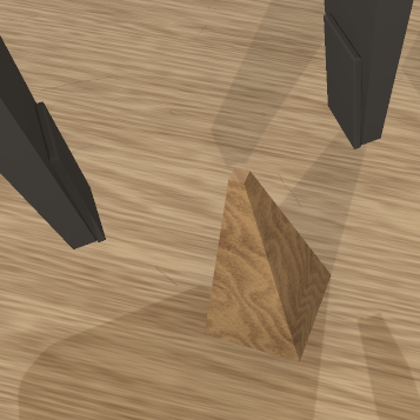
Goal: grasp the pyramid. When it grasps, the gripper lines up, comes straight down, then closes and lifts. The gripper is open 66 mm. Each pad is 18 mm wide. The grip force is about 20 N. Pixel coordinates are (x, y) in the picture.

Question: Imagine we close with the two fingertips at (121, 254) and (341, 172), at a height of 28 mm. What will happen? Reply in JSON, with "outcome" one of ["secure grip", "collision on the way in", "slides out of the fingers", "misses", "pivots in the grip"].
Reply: {"outcome": "slides out of the fingers"}
